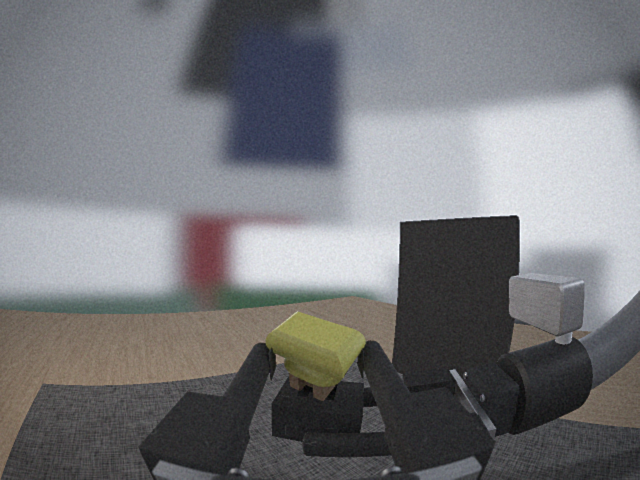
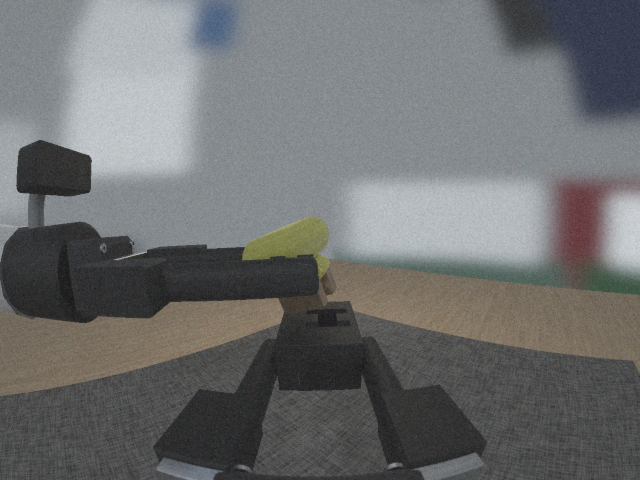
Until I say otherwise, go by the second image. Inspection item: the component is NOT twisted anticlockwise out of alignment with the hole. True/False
True
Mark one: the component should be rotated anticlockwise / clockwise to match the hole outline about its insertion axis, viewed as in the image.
anticlockwise
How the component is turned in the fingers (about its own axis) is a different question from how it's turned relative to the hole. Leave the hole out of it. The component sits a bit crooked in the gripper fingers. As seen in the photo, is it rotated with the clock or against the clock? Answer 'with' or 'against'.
with
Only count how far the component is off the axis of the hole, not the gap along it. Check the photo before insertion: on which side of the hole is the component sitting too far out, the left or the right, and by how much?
The left, 8 mm
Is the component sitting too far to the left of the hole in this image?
Yes
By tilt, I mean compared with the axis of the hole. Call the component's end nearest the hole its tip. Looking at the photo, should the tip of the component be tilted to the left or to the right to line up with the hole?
To the left.
